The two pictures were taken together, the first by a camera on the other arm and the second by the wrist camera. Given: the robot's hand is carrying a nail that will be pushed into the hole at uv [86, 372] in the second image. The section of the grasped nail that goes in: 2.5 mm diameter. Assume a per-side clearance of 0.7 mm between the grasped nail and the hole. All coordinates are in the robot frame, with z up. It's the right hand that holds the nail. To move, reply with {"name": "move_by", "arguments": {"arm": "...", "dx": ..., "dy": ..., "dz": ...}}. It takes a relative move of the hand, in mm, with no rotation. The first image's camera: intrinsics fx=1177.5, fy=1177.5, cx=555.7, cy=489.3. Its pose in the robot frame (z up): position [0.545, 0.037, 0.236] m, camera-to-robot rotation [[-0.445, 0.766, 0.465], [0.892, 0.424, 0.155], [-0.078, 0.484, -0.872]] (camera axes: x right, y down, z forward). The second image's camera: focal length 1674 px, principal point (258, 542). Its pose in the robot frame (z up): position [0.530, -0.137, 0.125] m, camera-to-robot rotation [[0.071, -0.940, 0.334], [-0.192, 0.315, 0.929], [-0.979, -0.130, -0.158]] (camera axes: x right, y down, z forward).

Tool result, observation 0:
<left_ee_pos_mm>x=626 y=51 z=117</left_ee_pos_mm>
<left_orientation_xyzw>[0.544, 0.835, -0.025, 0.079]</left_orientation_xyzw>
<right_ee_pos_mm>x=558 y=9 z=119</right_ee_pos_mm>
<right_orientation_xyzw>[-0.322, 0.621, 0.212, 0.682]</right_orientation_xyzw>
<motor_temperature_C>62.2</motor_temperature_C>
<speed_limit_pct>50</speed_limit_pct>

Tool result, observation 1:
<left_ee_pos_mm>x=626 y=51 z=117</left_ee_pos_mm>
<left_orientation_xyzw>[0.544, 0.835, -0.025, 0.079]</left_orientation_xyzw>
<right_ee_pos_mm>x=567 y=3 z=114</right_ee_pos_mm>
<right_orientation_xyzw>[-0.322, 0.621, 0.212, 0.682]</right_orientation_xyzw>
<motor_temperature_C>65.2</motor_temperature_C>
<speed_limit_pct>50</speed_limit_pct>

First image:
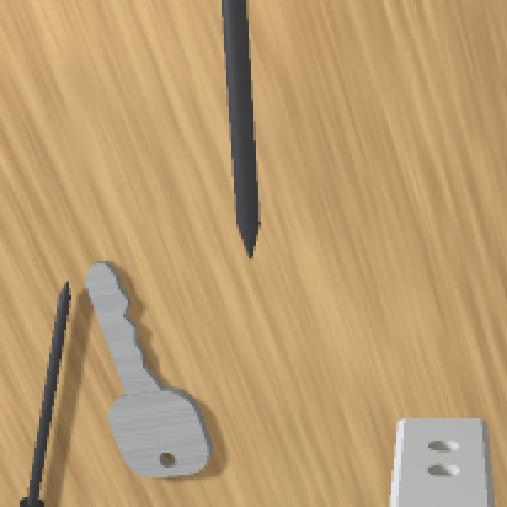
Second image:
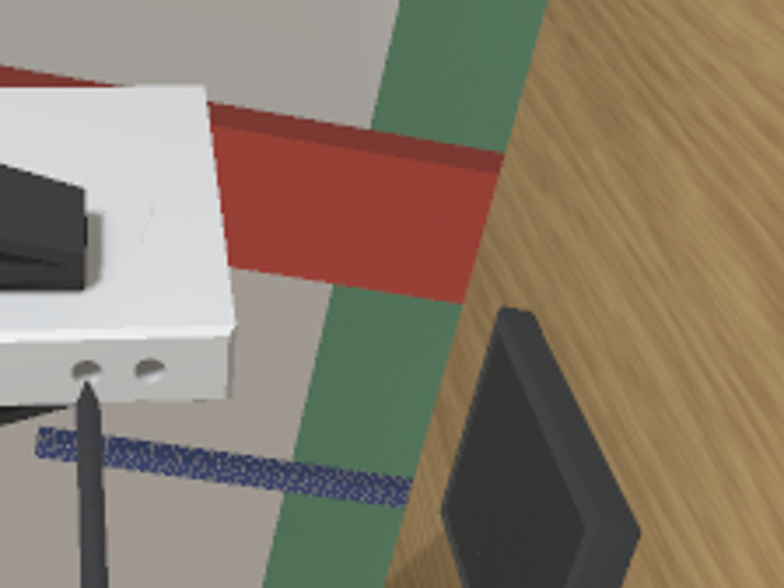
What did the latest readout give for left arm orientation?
[0.544, 0.835, -0.025, 0.079]

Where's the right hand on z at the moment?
114 mm

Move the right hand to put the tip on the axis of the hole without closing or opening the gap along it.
{"name": "move_by", "arguments": {"arm": "right", "dx": -8, "dy": 19, "dz": -3}}

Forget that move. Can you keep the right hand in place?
{"name": "move_by", "arguments": {"arm": "right", "dx": 0, "dy": 0, "dz": 0}}
